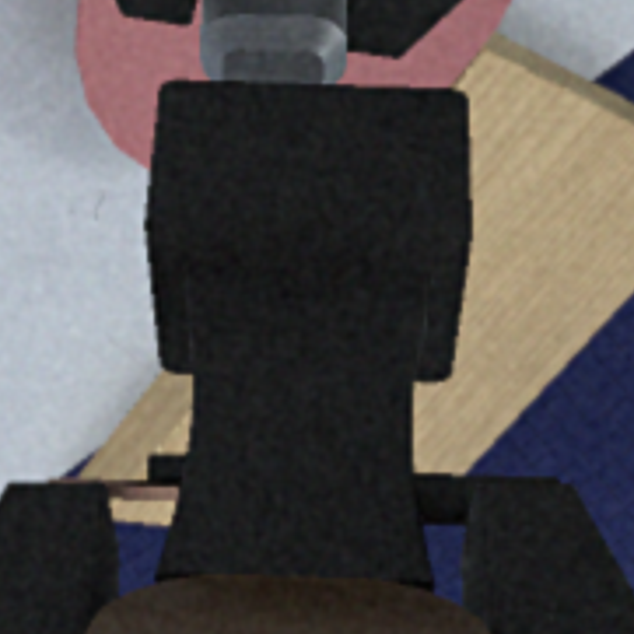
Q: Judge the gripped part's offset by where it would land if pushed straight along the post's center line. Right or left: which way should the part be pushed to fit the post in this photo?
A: It should be pushed to the left.

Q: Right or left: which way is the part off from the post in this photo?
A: It's off to the right.

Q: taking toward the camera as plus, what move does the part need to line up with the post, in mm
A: +2.2 mm

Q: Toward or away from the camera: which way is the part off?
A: Away from the camera

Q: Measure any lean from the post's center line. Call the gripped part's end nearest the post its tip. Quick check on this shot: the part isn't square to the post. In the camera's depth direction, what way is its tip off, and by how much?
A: Away from the camera, 2°
